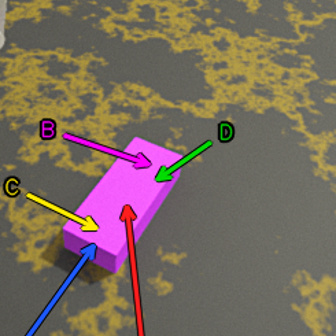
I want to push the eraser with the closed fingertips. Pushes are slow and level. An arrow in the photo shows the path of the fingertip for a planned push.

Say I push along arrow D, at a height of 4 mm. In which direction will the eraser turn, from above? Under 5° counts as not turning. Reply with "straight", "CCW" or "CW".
straight
